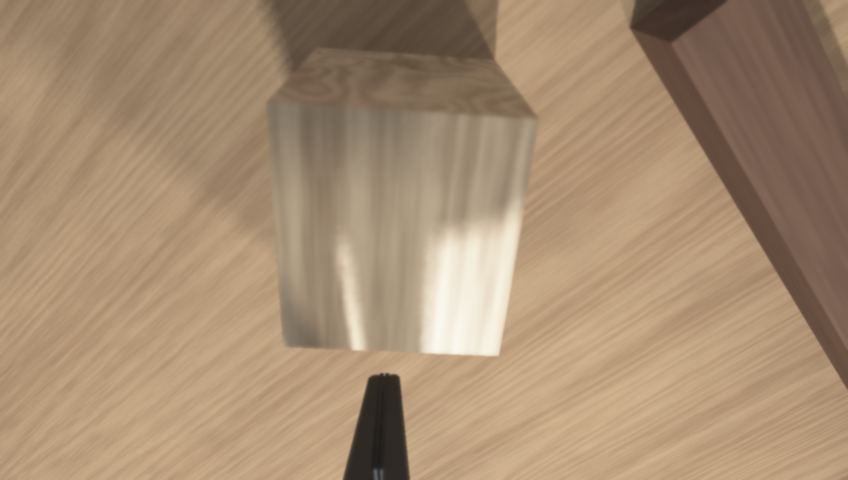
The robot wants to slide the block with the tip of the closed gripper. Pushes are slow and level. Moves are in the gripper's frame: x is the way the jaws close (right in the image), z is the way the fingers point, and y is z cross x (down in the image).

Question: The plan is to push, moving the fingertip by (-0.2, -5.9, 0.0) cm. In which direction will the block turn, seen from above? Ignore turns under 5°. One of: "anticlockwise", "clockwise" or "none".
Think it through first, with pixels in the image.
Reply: The push goes from (385, 382) to (362, 177).
In the image, it goes mostly up.
The center of mass is at (400, 188). Projected to the push's height, it's at (400, 178).
The push's line passes left of the center of mass.
Pushing up, left of the center of mass, turns it clockwise.
Answer: clockwise
